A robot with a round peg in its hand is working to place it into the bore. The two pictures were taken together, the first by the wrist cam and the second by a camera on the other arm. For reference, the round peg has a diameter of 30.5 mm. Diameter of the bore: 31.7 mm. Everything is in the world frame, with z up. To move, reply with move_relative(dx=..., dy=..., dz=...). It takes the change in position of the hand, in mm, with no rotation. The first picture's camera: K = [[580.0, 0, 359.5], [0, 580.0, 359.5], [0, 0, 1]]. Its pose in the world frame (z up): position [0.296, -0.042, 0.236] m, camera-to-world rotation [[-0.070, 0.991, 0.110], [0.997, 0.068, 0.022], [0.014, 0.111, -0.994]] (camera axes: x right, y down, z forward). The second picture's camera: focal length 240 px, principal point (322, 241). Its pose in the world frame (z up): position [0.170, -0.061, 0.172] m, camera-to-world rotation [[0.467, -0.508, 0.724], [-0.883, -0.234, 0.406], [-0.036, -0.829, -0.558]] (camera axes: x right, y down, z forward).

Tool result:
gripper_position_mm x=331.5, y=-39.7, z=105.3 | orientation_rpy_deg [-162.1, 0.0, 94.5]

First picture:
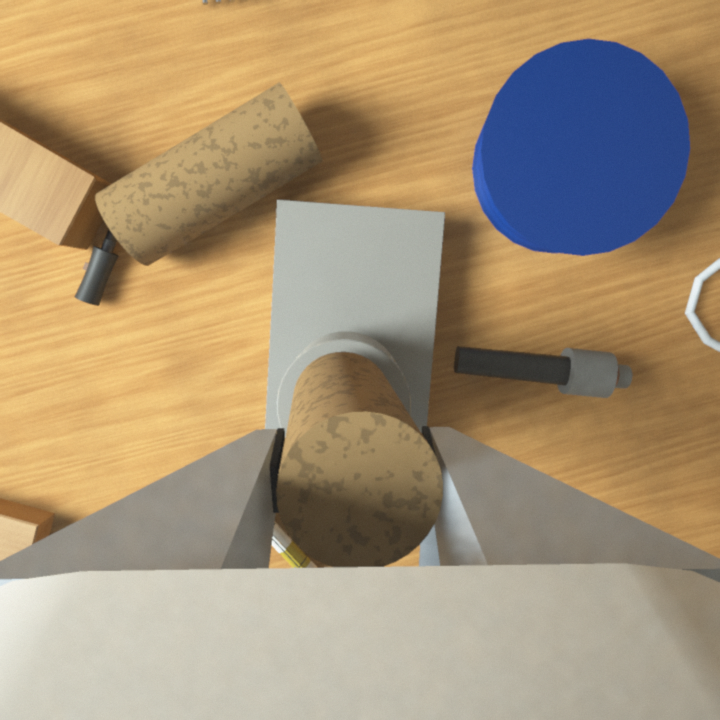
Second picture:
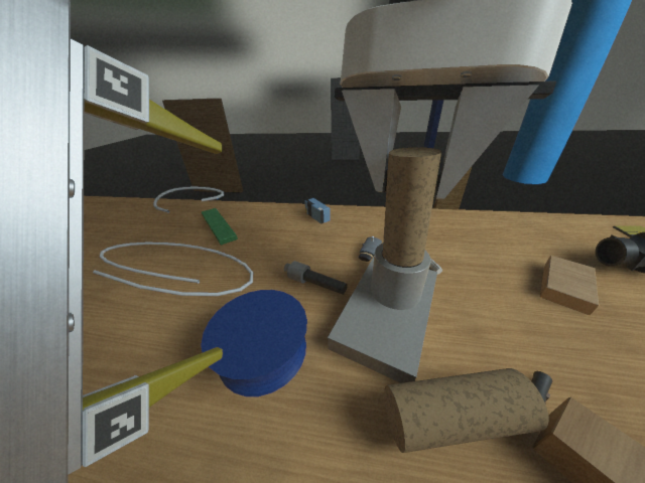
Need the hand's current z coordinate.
105.3 mm
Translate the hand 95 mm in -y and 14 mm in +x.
move_relative(dx=14.0, dy=-95.0, dz=0.0)
